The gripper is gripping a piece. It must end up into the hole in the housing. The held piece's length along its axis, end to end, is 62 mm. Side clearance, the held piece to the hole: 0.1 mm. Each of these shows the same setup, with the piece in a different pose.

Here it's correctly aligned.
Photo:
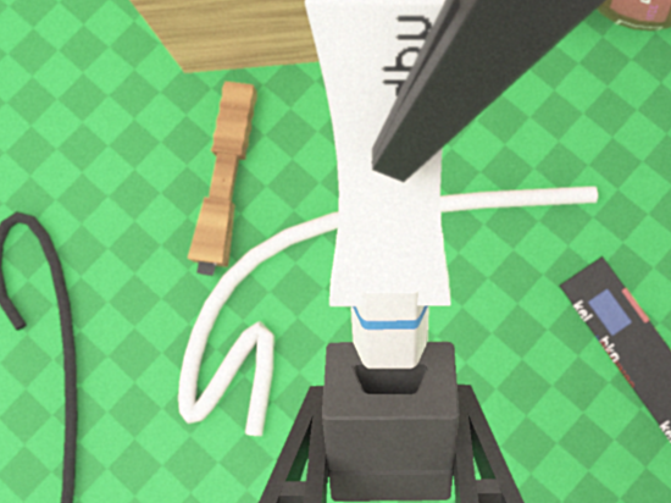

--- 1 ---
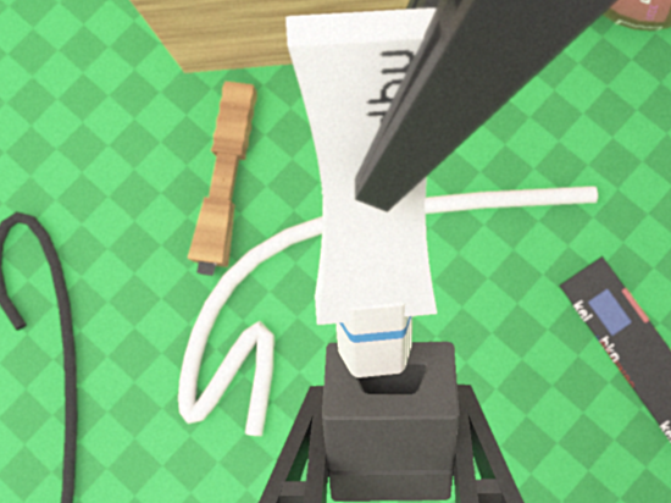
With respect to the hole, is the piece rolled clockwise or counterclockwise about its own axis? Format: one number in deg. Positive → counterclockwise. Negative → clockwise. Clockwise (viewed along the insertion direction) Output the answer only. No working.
+6
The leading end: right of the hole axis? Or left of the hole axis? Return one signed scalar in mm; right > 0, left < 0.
-2.2
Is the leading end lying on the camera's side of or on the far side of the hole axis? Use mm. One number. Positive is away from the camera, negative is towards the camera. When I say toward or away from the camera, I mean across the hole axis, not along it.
+0.1
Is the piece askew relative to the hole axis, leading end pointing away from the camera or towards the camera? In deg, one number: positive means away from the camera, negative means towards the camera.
+4
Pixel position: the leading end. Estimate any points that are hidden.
(376, 360)
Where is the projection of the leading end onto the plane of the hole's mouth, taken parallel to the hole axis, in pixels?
(377, 377)
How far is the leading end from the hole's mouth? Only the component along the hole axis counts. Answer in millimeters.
4.4 mm

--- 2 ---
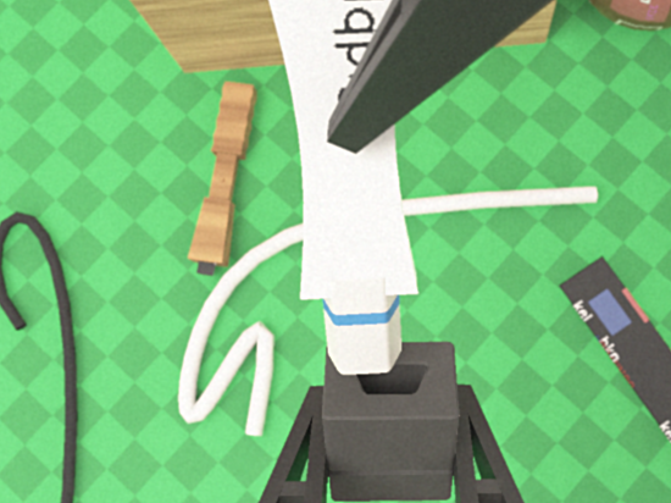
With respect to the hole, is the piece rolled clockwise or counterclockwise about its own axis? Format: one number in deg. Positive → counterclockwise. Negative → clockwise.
+1
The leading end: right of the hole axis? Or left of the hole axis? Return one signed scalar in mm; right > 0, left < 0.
-4.0
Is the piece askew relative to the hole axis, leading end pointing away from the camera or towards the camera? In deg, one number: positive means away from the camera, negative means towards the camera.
-14
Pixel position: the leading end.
(365, 362)
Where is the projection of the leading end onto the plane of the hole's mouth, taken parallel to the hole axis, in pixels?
(365, 377)
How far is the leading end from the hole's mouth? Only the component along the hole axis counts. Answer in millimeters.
4.1 mm

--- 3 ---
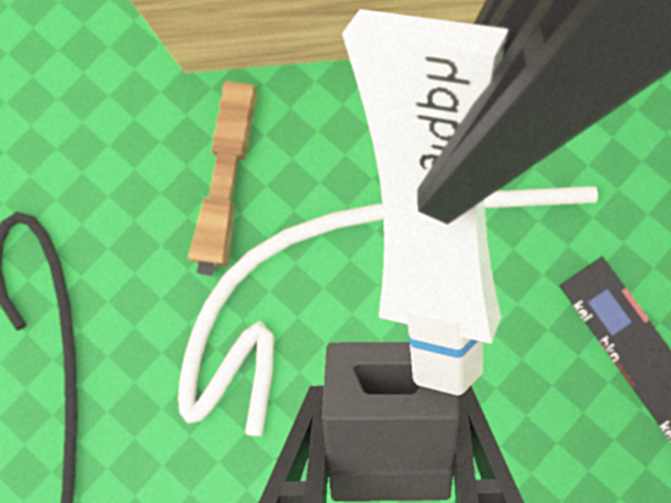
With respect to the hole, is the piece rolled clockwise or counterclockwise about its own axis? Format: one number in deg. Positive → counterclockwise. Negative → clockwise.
-21
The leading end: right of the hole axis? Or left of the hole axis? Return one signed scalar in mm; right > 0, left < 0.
+8.4
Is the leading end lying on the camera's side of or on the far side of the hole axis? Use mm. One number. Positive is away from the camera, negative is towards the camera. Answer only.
-0.9
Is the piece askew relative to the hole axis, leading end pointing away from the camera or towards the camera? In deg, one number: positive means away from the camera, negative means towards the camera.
0
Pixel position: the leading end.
(442, 376)
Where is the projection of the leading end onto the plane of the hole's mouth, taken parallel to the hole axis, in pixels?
(442, 384)
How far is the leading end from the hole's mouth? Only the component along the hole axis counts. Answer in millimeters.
2.0 mm

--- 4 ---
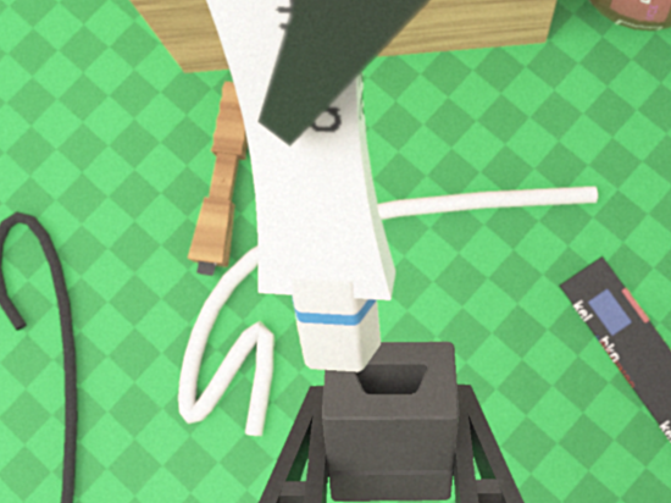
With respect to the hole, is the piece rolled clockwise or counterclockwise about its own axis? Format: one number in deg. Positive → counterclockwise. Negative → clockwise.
-7
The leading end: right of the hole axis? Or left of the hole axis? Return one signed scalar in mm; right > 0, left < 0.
-7.8
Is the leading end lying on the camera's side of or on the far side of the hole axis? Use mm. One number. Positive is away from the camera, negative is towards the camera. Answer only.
-7.7
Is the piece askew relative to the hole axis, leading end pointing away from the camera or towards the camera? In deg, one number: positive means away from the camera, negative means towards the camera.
-3
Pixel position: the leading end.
(337, 355)
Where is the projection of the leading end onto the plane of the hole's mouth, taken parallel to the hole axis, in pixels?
(342, 420)
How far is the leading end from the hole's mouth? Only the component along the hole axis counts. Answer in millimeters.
16.4 mm

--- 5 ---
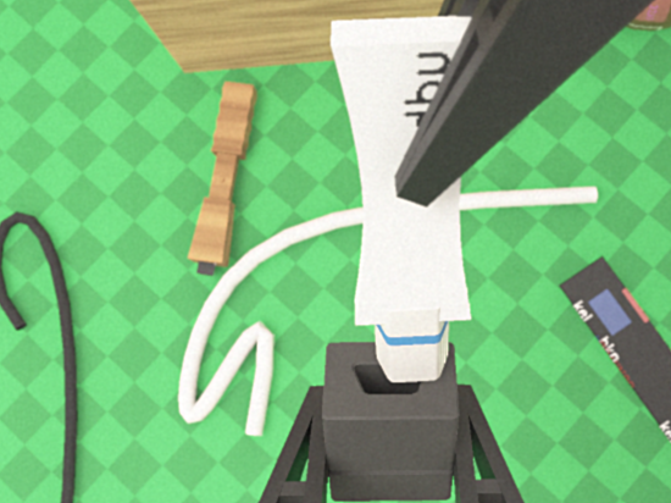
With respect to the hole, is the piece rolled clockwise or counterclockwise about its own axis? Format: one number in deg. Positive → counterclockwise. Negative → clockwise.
+2
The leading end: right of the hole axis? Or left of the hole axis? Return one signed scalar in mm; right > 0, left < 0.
+3.7
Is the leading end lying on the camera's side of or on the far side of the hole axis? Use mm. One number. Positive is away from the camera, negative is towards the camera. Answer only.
+1.8
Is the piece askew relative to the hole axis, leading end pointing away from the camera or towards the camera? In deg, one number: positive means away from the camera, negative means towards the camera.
0
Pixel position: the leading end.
(413, 367)
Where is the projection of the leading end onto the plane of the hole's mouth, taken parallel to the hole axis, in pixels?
(413, 369)
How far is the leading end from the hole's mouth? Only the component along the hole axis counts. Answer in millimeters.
0.3 mm
